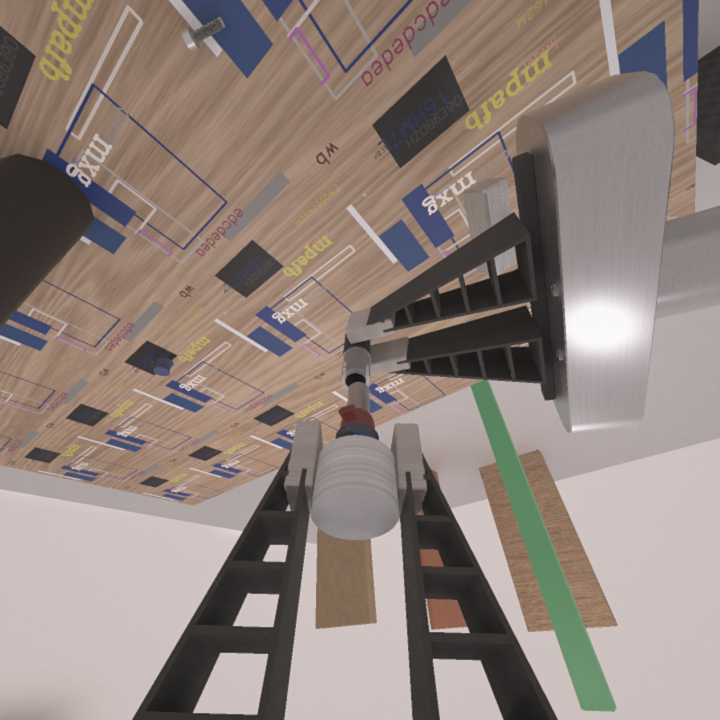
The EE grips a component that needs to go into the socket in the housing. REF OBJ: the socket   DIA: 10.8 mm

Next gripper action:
Swing the component's tail end 3 deg away from the camera, pivoting on its leading end. Shift the component 1.7 mm left and 0.8 mm away from the camera. Then guide it straight in.

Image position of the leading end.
[358, 390]

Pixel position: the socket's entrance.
[355, 381]

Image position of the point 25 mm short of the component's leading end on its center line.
[357, 426]

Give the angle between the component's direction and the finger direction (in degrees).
9

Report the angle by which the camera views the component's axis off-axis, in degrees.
37

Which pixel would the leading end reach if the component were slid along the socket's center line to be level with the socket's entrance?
[359, 380]

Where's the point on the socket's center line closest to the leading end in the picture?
[355, 391]

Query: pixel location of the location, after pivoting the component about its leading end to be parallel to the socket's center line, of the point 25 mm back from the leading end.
[357, 428]
